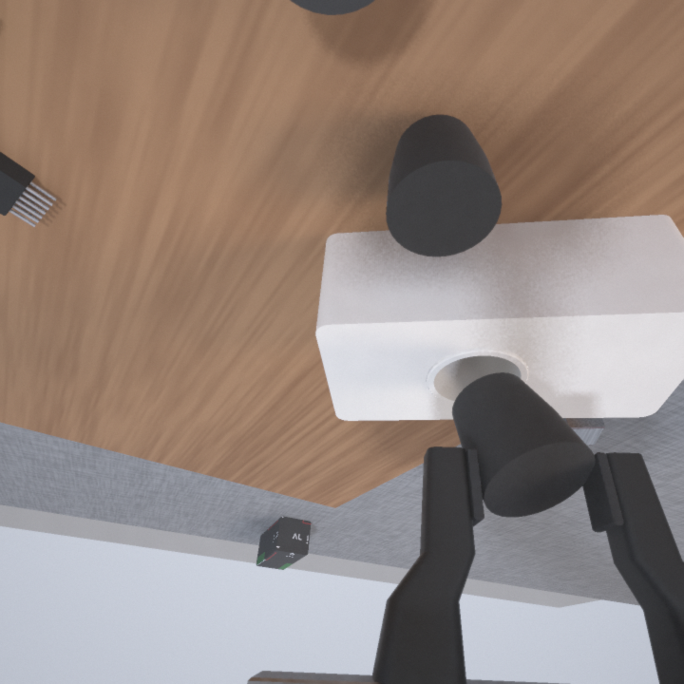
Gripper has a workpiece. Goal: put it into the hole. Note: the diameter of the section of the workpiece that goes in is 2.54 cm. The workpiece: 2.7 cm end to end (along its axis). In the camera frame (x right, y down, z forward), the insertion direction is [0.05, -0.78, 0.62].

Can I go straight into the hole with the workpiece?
Not yet. Tilt the workpiece's rear end 18° left and 10° away from the camera, pivoting on its leading end. Move the workpiece 2.4 mm left and 6.7 mm away from the camera. Then push it straight in.
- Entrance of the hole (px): [476, 381]
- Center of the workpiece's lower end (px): [488, 402]
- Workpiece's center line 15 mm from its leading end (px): [515, 443]
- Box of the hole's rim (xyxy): [433, 355, 521, 402]
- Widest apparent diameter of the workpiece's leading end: 79 px
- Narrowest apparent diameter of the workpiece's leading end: 49 px
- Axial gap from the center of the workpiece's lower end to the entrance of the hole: 11.8 mm
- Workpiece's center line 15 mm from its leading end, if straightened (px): [497, 453]
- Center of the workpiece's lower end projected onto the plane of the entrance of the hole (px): [483, 367]
